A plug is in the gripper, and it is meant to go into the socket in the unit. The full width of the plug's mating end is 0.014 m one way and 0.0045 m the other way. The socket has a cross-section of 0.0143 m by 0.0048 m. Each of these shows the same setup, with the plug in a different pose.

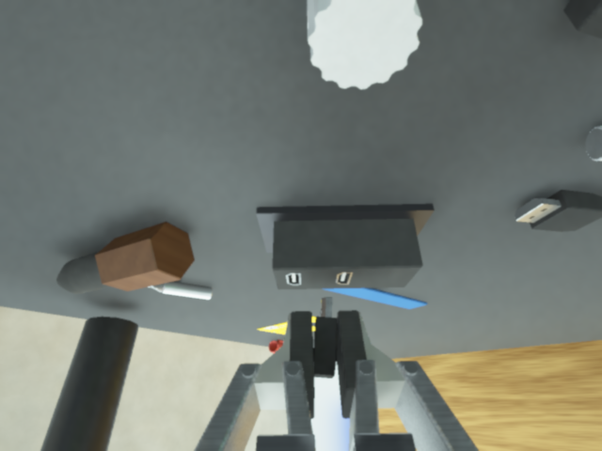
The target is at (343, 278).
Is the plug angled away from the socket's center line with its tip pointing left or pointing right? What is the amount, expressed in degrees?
right, 5°
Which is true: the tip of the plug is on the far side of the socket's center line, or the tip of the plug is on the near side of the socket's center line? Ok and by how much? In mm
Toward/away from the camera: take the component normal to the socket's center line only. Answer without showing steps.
far side, 3.1 mm
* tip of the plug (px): (326, 301)
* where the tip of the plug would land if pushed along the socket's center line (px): (325, 281)
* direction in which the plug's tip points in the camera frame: [0.08, -0.88, 0.47]

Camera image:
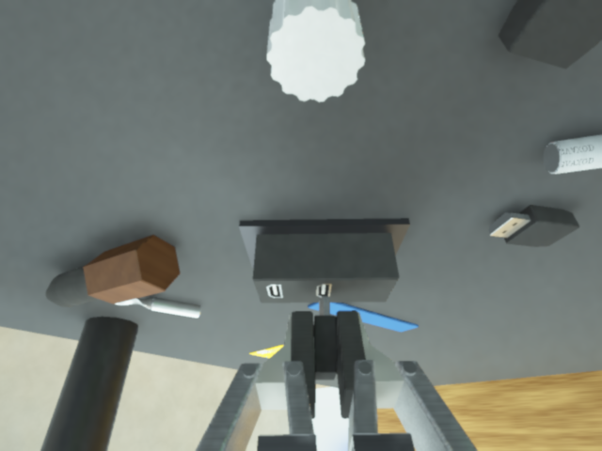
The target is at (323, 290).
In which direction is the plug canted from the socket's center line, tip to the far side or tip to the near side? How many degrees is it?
far side, 1°
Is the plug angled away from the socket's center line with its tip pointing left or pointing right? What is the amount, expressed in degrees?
right, 2°
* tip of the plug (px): (324, 302)
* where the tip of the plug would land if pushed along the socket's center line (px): (323, 290)
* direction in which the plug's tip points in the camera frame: [0.02, -0.83, 0.56]

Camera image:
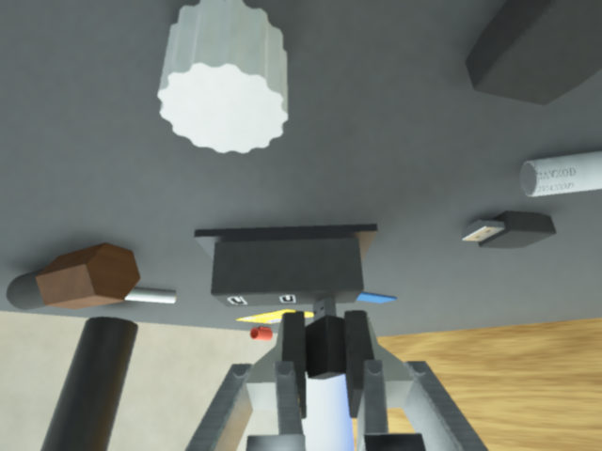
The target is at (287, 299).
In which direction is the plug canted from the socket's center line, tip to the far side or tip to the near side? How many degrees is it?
far side, 10°
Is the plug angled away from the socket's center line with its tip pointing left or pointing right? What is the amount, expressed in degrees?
right, 1°
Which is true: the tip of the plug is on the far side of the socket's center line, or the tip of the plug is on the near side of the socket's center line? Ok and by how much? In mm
far side, 3.1 mm
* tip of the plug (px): (322, 301)
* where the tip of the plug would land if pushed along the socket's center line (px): (322, 299)
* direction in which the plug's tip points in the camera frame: [-0.01, -0.84, 0.55]

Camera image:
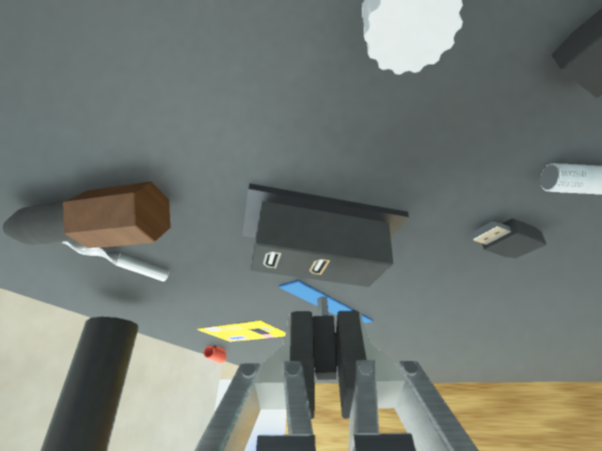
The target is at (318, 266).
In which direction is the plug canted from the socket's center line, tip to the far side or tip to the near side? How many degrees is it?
0°
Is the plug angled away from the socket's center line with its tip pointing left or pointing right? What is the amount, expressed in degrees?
left, 4°
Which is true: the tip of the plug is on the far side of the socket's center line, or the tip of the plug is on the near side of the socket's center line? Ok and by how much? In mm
far side, 2.4 mm
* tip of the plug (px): (322, 301)
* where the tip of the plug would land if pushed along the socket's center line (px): (323, 269)
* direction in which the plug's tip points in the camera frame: [-0.01, -0.84, 0.55]

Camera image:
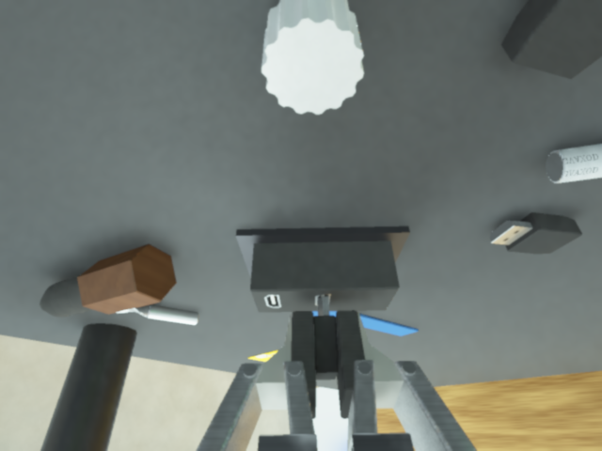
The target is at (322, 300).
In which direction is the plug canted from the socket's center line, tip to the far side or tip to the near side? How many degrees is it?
0°
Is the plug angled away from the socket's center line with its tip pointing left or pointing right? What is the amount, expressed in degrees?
0°
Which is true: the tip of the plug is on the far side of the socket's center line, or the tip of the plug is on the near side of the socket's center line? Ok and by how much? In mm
0.0 mm
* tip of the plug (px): (322, 301)
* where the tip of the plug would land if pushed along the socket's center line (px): (322, 300)
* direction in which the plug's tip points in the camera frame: [-0.01, -0.84, 0.55]

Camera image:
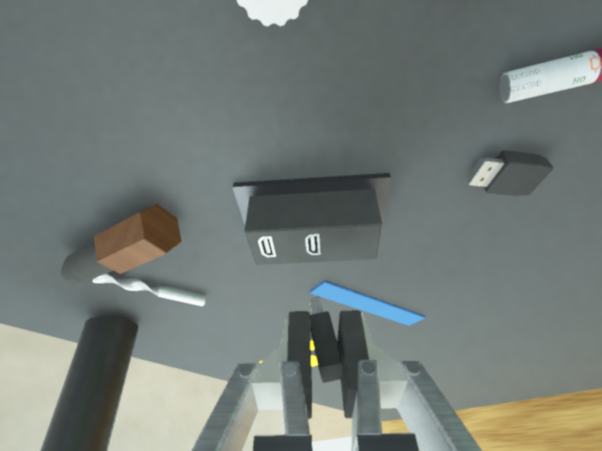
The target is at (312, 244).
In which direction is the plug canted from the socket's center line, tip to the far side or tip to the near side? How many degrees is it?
far side, 3°
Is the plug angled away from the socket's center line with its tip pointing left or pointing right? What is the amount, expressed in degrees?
left, 10°
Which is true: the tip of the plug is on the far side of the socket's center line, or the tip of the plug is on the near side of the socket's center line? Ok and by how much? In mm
far side, 10.1 mm
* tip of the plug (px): (315, 304)
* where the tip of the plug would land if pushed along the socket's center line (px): (313, 257)
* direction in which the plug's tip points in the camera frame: [-0.18, -0.71, 0.69]

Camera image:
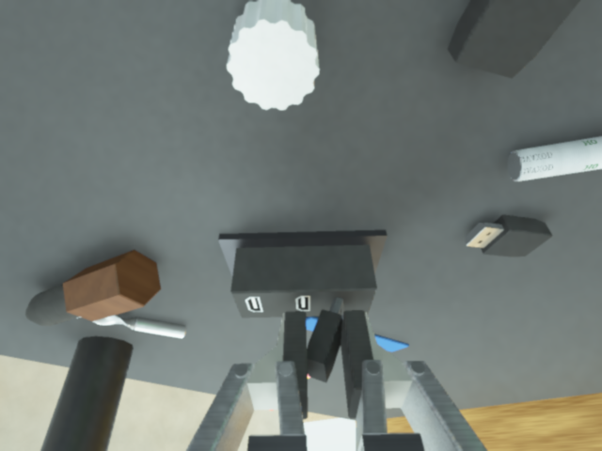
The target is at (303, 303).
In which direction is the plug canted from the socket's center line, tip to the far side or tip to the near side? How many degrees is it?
far side, 8°
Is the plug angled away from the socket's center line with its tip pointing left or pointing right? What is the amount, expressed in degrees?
right, 22°
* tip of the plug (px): (339, 306)
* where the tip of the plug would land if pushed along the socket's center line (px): (338, 302)
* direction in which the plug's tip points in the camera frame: [0.37, -0.66, 0.65]

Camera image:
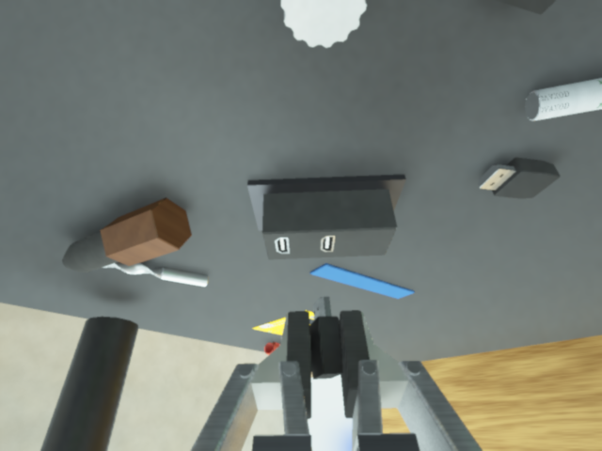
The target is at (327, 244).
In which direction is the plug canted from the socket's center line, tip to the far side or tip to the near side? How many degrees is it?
near side, 2°
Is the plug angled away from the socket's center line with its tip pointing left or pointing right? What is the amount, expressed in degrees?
left, 2°
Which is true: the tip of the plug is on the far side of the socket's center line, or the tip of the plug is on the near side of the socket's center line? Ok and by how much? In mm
near side, 0.5 mm
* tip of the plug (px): (320, 301)
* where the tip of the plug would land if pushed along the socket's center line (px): (316, 244)
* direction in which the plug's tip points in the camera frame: [-0.06, -0.86, 0.50]
